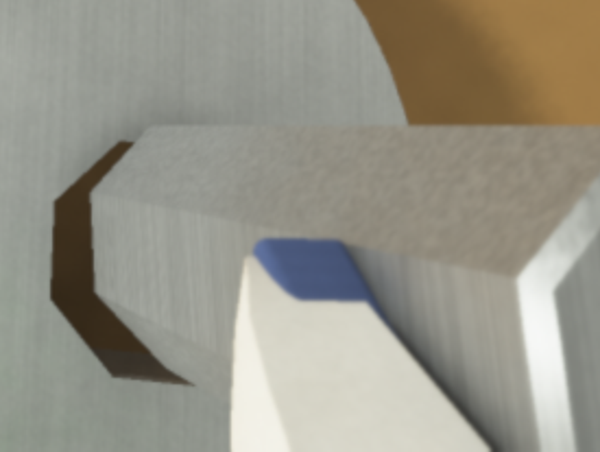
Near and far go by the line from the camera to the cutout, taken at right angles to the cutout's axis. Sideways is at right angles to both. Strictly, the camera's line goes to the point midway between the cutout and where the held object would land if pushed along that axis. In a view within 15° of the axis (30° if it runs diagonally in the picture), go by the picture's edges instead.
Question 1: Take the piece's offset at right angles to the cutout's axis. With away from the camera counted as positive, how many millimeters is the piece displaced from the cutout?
2.3 mm
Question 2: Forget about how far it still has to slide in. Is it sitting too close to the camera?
No
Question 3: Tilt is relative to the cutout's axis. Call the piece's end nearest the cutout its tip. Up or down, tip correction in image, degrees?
Up 2°
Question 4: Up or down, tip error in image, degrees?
Down 2°
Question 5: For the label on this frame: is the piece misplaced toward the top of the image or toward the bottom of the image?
Top
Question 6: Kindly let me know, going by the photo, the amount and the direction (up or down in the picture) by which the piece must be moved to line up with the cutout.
Down, 4.1 mm
